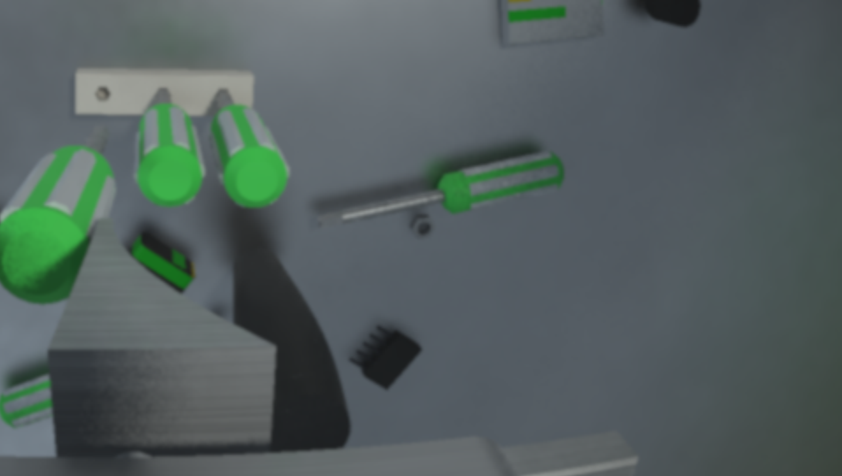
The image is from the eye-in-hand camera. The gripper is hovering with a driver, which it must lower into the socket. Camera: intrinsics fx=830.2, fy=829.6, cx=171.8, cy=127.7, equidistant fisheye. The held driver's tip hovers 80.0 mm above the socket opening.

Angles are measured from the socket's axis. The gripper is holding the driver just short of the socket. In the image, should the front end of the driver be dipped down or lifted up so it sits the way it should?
up
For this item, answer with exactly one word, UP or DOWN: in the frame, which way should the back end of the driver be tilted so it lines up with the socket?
DOWN
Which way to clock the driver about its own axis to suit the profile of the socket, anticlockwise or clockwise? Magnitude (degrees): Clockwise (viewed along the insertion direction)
Unclear from this view: probably between 20° clockwise and 9° anticlockwise. A closer look or another angle would help.
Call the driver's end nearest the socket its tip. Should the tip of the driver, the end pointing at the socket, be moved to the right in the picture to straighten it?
No
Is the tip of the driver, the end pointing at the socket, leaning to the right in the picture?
Yes
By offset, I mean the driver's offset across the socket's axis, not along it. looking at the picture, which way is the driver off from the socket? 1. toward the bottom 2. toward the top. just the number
2
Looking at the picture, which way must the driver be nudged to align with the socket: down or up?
Down
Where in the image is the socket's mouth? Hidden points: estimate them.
(102,94)
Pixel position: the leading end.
(100,133)
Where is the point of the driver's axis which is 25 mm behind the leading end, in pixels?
(91,151)
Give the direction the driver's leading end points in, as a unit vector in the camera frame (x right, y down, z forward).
[0.01, -0.19, 0.98]
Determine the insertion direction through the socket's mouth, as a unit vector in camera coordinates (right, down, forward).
[-0.03, -0.26, 0.97]
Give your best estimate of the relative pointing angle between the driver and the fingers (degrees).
4
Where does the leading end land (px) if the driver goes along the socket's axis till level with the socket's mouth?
(111,79)
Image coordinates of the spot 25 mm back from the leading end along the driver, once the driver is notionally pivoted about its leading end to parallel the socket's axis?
(95,157)
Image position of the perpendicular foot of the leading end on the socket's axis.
(89,151)
